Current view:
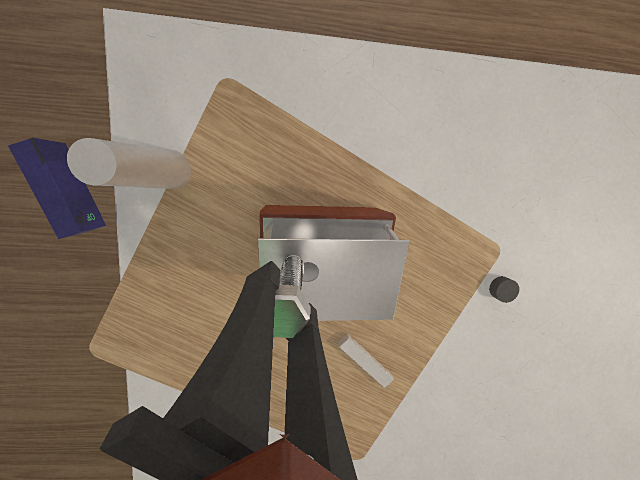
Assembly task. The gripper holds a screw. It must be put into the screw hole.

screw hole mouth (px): (307, 272)
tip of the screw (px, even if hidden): (293, 264)
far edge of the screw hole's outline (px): (307, 281)
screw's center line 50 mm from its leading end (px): (285, 299)
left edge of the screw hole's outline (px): (295, 272)
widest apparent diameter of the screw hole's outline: 23 px
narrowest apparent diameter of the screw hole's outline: 20 px
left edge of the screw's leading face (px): (283, 265)
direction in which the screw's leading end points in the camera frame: [0.01, -0.31, 0.95]
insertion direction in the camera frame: [-0.09, -0.44, 0.90]
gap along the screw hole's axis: 1.3 mm
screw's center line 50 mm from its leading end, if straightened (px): (294, 309)
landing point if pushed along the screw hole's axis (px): (293, 263)
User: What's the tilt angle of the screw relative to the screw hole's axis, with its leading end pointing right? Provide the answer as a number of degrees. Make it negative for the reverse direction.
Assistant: 5.2
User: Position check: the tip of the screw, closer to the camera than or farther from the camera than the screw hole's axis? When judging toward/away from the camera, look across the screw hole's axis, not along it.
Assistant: closer
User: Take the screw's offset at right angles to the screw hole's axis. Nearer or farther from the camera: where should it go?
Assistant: farther
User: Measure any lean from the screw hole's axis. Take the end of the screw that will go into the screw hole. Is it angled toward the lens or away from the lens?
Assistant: Away from the lens
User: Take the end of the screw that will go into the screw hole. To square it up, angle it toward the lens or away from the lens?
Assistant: Toward the lens
